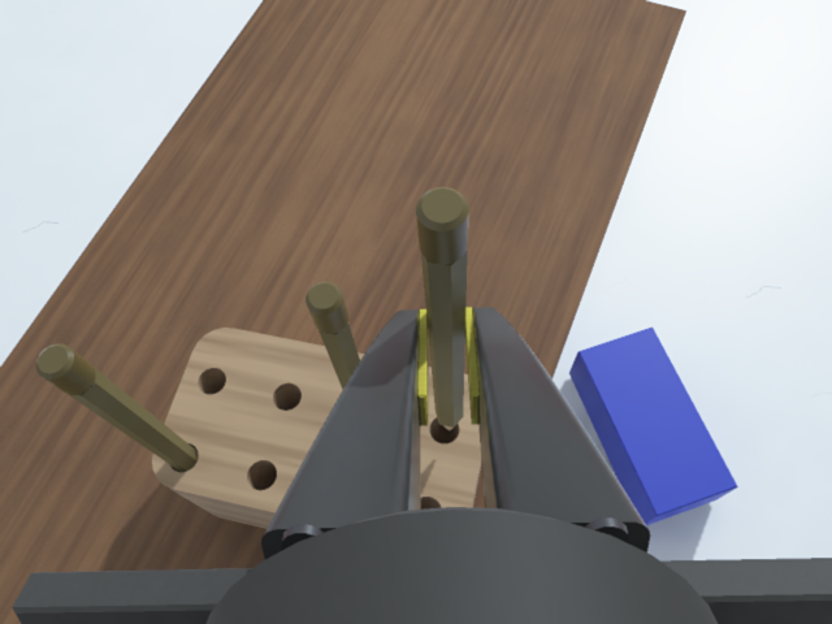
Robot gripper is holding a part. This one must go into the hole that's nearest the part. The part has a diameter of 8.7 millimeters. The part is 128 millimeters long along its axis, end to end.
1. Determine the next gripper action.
Move the part 1.7 mm left and 2.1 mm away from the camera. Then guide it straight in.
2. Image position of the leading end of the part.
x=449, y=429
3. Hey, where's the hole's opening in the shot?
x=444, y=429
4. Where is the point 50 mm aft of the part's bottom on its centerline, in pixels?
x=447, y=374
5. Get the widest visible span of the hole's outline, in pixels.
30 px
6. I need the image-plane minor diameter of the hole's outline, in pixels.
29 px
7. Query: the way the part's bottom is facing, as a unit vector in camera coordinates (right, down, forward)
[0.05, 0.43, 0.90]
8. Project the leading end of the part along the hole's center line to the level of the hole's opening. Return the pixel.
x=449, y=435
